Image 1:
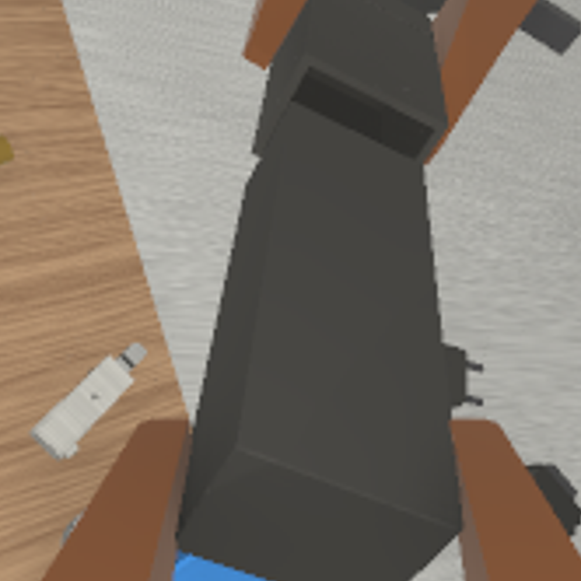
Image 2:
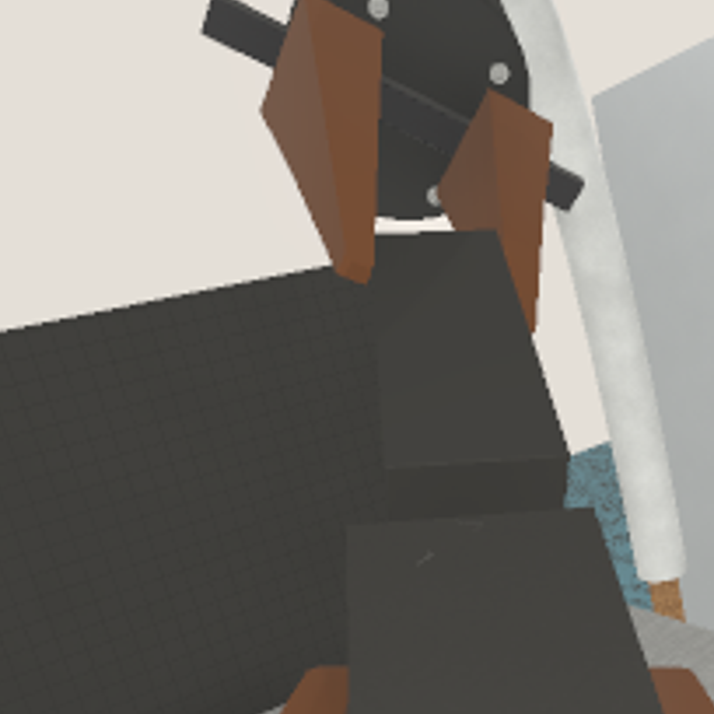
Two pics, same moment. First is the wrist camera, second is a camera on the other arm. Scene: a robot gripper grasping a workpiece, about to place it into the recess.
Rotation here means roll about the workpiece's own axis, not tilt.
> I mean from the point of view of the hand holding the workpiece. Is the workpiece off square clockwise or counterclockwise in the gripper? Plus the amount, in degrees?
27.0° clockwise
